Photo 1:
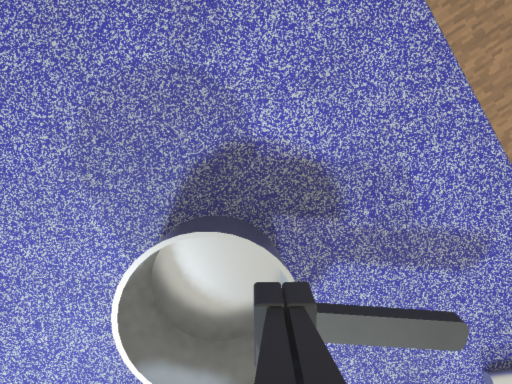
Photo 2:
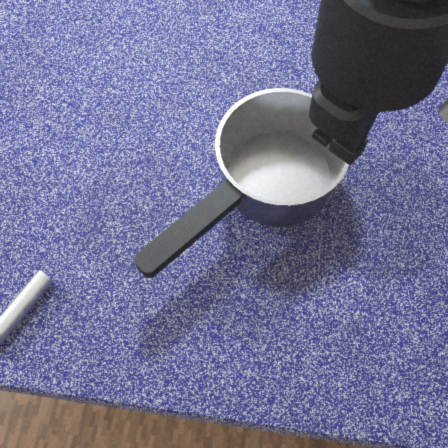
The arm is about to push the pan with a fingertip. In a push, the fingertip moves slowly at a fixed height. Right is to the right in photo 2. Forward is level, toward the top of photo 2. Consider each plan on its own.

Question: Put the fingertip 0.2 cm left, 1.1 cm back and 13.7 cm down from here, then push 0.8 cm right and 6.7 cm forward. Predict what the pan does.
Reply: It slides, and turns counterclockwise by about 25° (seen from above).

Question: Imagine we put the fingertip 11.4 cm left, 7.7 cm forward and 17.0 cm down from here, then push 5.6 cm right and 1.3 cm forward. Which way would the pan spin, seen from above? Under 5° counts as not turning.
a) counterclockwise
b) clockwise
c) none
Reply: b

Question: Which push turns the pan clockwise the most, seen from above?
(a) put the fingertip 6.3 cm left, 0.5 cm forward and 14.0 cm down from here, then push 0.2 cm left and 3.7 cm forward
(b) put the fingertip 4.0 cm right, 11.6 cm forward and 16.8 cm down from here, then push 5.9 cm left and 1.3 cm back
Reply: (a)

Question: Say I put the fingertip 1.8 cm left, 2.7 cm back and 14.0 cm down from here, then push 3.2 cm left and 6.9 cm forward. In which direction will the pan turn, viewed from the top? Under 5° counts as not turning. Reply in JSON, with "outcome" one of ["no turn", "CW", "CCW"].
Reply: {"outcome": "CW"}

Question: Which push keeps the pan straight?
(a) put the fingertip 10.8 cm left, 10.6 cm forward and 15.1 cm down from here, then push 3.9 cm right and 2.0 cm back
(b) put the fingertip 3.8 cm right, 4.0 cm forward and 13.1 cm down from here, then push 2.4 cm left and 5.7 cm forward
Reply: (a)

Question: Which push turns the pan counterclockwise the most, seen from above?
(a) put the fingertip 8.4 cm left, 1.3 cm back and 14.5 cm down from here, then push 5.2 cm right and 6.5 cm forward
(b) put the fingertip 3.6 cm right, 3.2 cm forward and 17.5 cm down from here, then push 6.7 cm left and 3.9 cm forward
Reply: (a)
